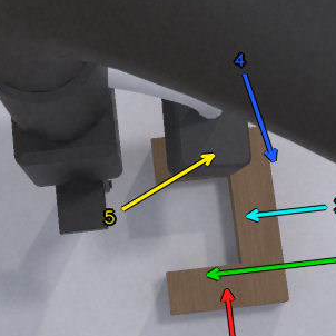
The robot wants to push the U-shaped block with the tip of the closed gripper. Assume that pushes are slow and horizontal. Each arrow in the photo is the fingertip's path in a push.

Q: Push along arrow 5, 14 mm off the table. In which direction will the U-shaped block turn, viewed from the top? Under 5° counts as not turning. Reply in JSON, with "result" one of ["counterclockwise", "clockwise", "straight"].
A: {"result": "clockwise"}
